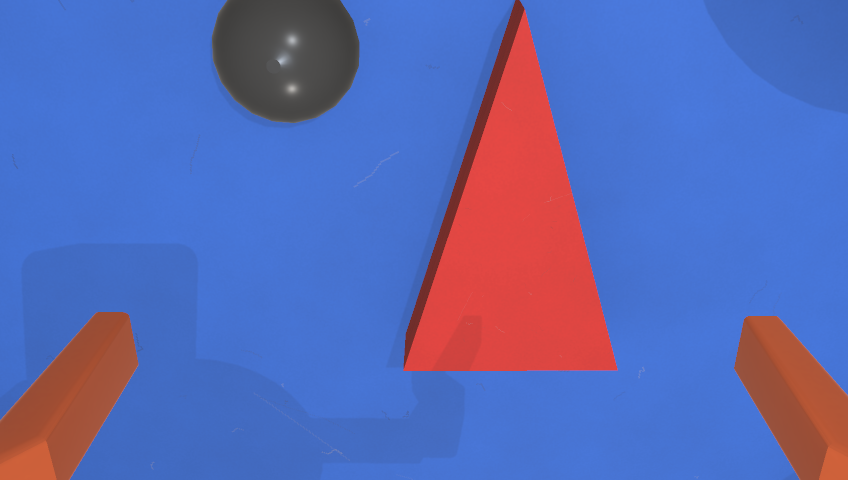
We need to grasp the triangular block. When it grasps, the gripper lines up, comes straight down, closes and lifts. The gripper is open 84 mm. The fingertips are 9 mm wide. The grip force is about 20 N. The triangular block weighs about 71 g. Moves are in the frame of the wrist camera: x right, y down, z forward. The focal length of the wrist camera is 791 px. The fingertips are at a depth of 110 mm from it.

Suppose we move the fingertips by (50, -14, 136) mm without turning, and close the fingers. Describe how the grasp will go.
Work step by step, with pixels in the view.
Open fingertips: (453, 241) and (723, 242)
Their height above the table: 5 mm
Way in: a finger hits the triangular block at (437, 269).
Answer: A finger hits the triangular block on the way in.

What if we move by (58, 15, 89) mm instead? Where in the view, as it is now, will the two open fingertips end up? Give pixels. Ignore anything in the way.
(493, 356) and (829, 358)

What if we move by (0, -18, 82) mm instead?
(257, 224) and (604, 225)

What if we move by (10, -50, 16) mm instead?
(234, 17) and (760, 17)

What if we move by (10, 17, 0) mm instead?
(208, 464) and (814, 469)
